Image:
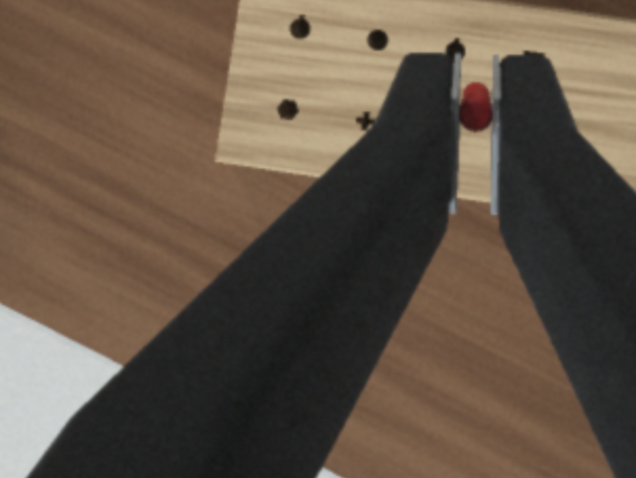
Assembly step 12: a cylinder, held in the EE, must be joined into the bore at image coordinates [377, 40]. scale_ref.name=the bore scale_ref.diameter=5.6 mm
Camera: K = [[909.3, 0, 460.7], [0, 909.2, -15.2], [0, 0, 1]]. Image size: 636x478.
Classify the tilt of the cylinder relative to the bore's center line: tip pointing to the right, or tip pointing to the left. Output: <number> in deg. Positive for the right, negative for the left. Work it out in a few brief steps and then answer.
Tip at (476, 95)
30 mm back along its center line: (475, 111)
If it were straight, that would be at (476, 112)
The difference has a component of 1.0 px to the left
At about 6.2 px/mm, that's 1.0 / 6.2 = 0.2 mm
Its rear end leans asin(0.2 / 30) = 0° that way
Answer: 0
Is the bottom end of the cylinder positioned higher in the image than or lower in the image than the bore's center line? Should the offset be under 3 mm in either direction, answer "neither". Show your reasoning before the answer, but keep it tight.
Tip at (476, 95), bore at (377, 40)
Gap along the axis ≈ 59.8 mm
Pushed straight in, it lands at (475, 74)
Its miss has a component of 34.5 px toward the bottom of the picture
Scale that way ≈ 3.85 px/mm
Offset = 34.5 / 3.85 = 9.0 mm
Answer: lower
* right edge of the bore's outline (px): (388, 40)
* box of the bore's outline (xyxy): [366, 29, 388, 50]
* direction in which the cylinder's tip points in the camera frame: [0.02, 0.04, 1.00]
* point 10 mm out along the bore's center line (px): (373, 41)
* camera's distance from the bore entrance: 23.9 cm
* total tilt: 0°
